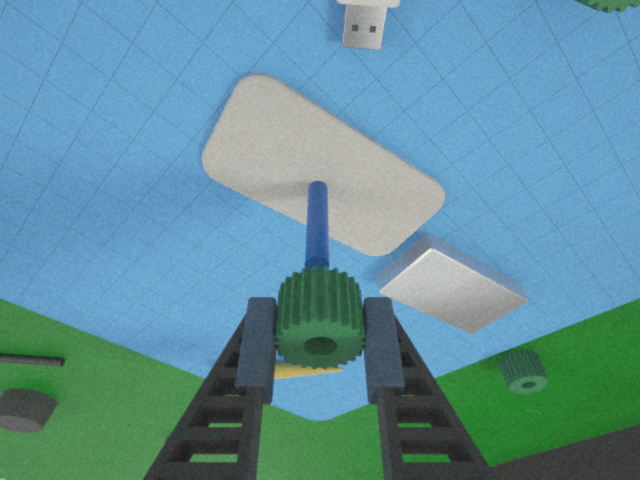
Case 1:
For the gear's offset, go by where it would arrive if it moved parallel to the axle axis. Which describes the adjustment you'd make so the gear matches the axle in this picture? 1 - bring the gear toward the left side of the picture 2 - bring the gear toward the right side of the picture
1

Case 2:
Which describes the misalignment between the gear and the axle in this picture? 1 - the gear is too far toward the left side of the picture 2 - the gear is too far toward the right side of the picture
2

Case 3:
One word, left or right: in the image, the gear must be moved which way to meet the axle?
left

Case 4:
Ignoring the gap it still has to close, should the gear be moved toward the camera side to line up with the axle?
Yes
